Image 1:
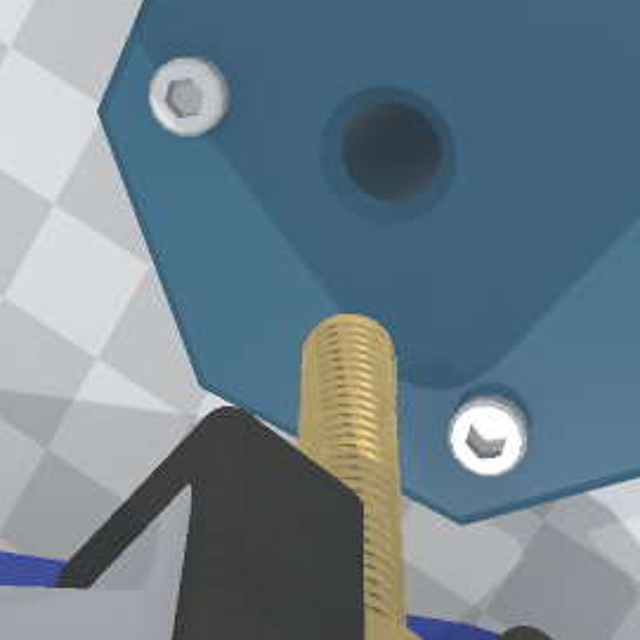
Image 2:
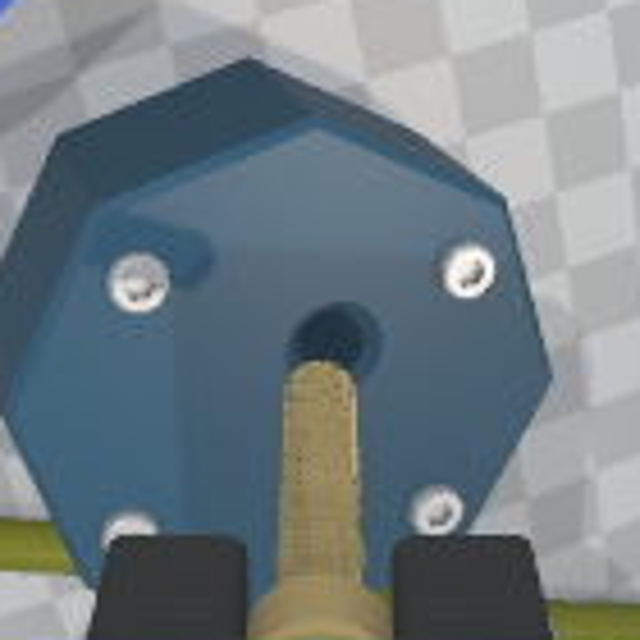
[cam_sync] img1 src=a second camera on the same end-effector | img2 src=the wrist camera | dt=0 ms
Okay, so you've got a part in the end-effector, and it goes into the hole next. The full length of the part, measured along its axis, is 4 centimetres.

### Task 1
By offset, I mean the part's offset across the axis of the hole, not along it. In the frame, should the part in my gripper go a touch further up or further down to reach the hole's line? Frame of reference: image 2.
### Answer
down
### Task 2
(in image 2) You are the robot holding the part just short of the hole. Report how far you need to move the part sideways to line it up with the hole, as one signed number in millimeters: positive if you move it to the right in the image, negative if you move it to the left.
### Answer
+7.6 mm
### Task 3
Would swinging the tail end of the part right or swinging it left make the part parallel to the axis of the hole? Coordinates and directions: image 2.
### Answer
right
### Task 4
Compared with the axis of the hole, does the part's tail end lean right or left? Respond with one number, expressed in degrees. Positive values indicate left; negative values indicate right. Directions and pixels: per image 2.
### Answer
+18
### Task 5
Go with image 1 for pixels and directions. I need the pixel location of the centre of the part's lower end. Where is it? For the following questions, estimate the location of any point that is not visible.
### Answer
(348, 353)
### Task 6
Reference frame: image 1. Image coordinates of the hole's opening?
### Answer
(387, 155)
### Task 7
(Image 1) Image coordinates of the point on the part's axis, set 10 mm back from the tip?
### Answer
(348, 432)
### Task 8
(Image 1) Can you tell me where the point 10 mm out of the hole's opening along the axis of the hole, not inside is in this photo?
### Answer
(354, 181)
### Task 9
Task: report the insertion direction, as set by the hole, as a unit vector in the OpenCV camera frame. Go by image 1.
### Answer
[0.24, -0.16, 0.96]
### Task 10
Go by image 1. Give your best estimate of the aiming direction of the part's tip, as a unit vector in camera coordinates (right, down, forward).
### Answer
[0.00, -0.35, 0.94]
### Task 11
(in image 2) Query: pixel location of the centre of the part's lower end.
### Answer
(320, 391)
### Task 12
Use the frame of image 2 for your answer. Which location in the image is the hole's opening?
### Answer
(334, 349)
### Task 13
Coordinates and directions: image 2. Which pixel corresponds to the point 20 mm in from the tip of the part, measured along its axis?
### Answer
(320, 516)
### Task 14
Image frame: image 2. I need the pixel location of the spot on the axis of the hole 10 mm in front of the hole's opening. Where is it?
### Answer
(368, 392)
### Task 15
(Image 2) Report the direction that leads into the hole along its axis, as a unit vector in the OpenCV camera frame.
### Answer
[-0.30, -0.33, 0.89]
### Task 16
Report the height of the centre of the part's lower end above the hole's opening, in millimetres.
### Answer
19.1
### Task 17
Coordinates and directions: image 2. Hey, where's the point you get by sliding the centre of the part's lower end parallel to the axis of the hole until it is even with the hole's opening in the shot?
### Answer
(259, 305)
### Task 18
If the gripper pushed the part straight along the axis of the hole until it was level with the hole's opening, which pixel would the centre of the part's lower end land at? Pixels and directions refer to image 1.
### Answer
(411, 281)
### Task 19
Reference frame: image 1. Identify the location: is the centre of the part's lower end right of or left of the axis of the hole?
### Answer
right
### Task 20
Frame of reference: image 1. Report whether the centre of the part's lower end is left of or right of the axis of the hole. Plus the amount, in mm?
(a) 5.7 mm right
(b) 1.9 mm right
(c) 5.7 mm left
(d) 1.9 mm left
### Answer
b
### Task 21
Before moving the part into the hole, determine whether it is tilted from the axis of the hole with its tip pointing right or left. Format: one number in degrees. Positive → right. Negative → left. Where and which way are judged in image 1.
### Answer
-13
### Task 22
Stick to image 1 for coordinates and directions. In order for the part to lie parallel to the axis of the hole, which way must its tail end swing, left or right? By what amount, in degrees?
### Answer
13° left
